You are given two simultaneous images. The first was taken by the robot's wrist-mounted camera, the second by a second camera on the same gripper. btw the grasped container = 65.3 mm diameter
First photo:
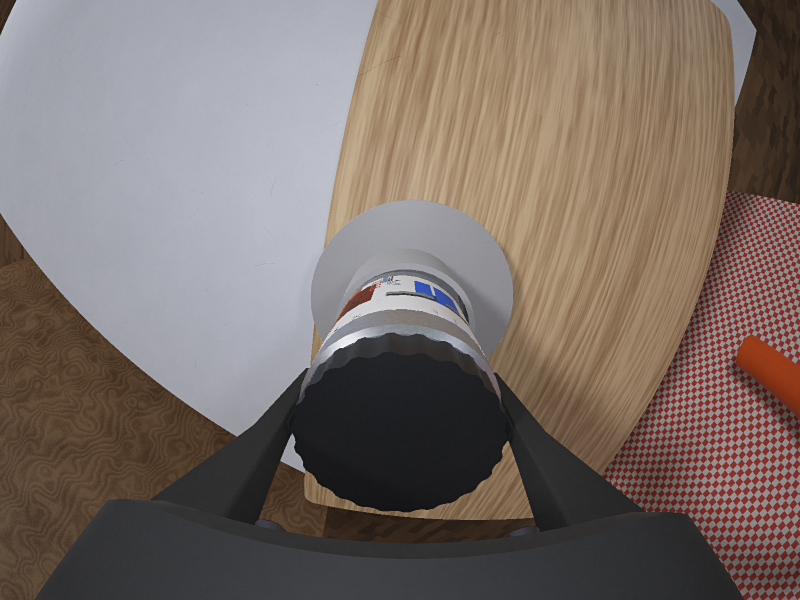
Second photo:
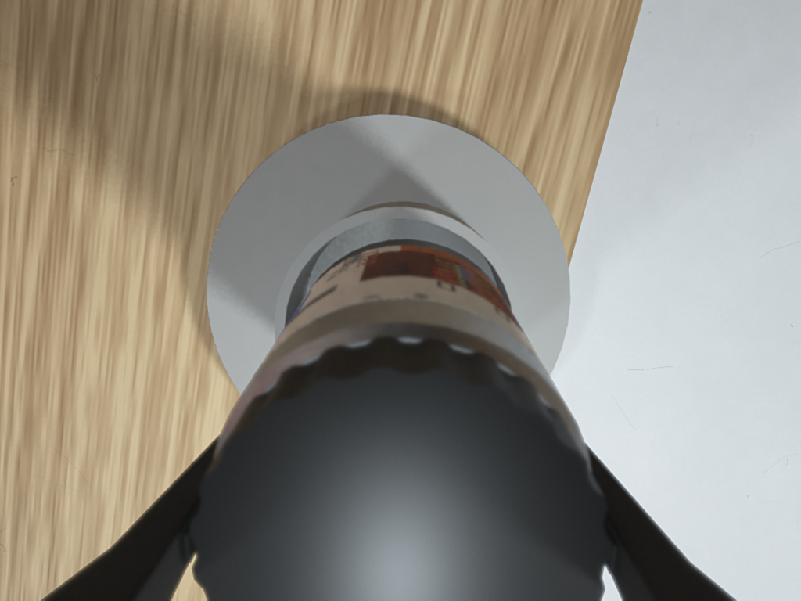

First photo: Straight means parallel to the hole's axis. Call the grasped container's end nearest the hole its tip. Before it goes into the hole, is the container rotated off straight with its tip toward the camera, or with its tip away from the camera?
It's rotated with its tip away from the camera.

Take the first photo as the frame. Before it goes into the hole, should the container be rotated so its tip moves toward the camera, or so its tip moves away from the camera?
It should be rotated so its tip moves toward the camera.

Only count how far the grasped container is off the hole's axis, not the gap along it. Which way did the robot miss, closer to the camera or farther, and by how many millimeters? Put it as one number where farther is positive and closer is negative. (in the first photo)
-2.5 mm

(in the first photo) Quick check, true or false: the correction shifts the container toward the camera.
False

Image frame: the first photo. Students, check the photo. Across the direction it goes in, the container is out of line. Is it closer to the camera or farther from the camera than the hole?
Closer

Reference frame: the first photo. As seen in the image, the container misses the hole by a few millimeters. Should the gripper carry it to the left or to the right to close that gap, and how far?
To the right, 1.8 mm
